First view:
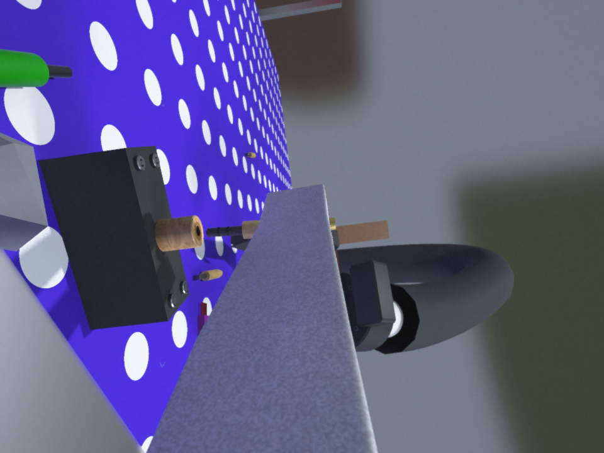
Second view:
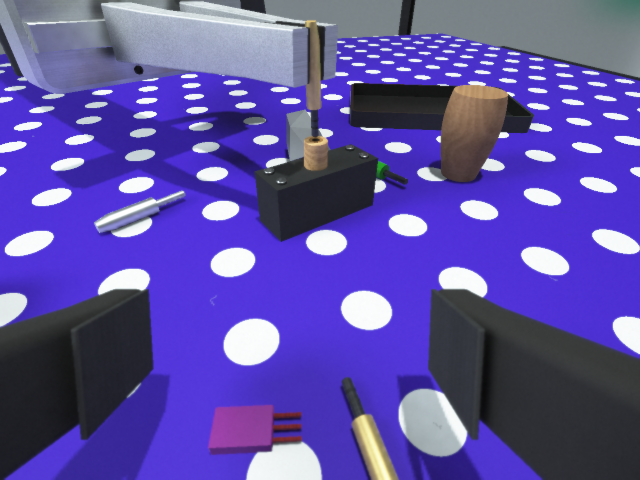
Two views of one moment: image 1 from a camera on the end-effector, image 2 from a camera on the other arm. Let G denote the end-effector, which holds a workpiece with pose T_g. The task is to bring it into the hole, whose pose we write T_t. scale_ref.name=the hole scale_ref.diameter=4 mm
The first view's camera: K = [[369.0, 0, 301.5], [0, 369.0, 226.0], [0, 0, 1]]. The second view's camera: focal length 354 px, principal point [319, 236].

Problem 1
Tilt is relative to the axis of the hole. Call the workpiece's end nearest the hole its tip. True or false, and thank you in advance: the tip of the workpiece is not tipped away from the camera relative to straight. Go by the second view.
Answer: False
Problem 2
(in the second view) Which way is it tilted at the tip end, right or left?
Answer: right
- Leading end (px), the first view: [206, 232]
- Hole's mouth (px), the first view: [198, 231]
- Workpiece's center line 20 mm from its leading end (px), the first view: [259, 228]
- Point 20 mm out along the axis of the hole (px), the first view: [250, 224]
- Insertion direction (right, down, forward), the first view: [-0.99, 0.12, 0.07]
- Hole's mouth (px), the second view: [315, 140]
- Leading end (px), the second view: [315, 136]
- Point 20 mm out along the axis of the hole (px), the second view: [316, 98]
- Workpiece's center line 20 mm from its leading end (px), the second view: [313, 93]
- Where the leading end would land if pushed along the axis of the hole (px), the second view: [315, 141]
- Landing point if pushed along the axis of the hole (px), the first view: [199, 233]
